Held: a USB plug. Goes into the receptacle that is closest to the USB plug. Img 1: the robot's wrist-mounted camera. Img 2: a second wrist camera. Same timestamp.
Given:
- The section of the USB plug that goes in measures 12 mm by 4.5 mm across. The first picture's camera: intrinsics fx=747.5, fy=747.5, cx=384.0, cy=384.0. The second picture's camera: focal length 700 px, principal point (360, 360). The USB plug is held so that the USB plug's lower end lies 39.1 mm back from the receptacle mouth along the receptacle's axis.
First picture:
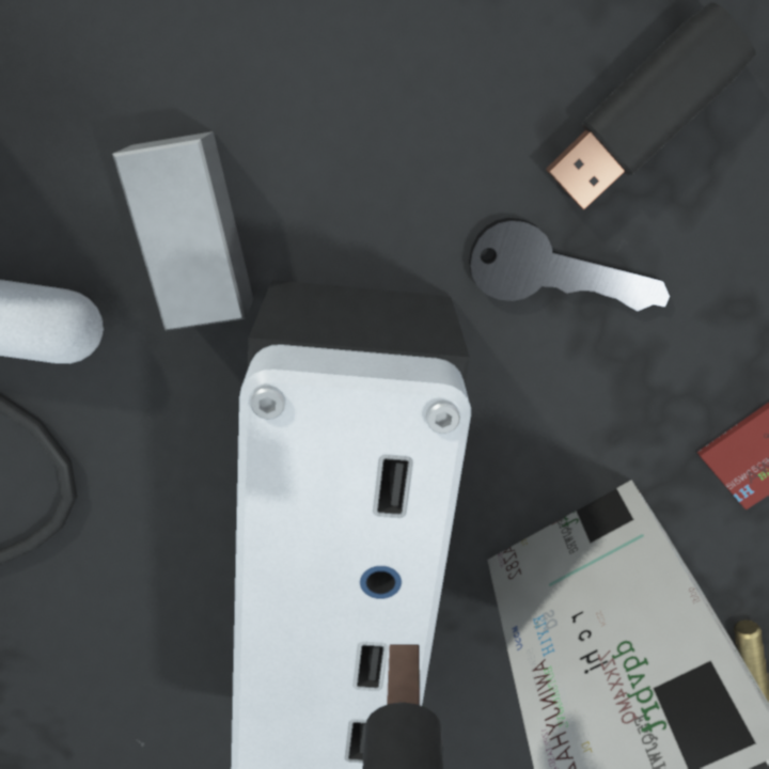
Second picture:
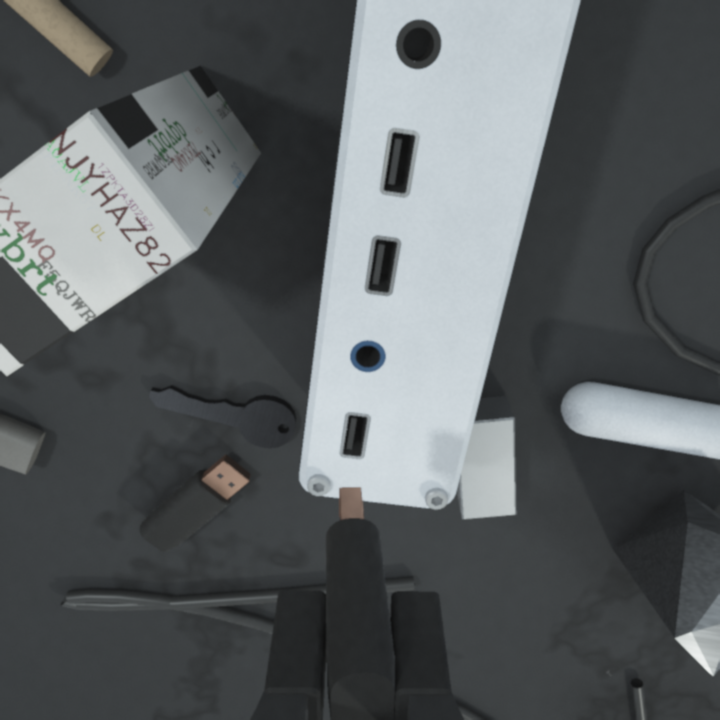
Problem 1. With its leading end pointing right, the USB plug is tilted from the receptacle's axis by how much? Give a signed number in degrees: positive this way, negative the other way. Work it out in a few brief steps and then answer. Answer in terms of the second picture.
Leading end at (350, 510)
30 mm back along its center line: (357, 624)
If it were straight, that would be at (347, 627)
The difference has a component of 10.0 px right
At about 6.03 px/mm, that's 10.0 / 6.03 = 1.7 mm
Its back end leans asin(1.7 / 30) = 3° that way, so its leading end points left
So: -3

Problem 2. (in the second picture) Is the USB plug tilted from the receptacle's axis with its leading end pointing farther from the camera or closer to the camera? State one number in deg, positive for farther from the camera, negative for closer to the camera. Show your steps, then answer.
Leading end at (350, 510)
30 mm back along its center line: (357, 624)
If it were straight, that would be at (347, 627)
The difference has a component of 3.2 px closer to the camera
At about 4.3 px/mm, that's 3.2 / 4.3 = 0.7 mm
Its back end leans asin(0.7 / 30) = 1° that way, so its leading end points farther from the camera
So: +1

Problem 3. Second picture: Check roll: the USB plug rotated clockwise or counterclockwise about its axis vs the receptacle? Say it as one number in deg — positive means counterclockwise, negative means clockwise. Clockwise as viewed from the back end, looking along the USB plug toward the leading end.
+8

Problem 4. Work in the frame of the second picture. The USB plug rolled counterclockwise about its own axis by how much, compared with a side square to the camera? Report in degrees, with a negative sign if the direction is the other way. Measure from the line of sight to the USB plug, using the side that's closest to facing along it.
-3

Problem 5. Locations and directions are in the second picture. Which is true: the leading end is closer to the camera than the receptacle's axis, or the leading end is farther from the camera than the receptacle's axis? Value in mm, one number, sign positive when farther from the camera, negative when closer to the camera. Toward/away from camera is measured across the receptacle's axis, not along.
-7.8

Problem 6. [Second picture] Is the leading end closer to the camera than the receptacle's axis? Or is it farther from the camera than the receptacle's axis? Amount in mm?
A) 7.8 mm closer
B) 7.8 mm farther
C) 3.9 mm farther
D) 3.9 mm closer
A

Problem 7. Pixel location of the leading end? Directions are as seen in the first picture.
(405, 672)

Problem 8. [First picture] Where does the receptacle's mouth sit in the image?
(392, 486)

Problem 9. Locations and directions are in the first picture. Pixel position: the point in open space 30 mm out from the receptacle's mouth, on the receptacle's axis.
(397, 591)

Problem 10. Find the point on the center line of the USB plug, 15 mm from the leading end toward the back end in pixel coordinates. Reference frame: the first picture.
(403, 761)

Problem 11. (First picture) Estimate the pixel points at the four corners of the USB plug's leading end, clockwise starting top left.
(389, 642), (419, 642), (420, 700), (391, 700)

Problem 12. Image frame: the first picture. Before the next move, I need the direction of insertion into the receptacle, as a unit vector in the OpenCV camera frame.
[-0.02, -0.42, 0.91]

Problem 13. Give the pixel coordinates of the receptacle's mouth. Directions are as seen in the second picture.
(355, 436)

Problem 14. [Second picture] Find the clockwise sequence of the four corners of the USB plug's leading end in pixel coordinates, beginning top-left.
(338, 486), (361, 485), (361, 533), (339, 533)

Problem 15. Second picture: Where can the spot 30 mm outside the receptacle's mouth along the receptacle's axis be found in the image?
(353, 511)

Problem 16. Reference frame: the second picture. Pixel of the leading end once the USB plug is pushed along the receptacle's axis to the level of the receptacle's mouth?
(352, 410)

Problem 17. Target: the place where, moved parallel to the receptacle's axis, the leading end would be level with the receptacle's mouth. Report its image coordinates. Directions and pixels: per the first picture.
(396, 520)

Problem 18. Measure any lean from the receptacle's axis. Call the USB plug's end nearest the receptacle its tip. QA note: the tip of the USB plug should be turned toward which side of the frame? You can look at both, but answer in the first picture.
Left

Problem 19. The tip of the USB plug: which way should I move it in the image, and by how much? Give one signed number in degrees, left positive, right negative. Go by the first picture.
3°

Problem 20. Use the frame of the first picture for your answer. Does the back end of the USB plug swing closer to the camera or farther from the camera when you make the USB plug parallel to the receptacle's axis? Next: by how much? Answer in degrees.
closer, 1°
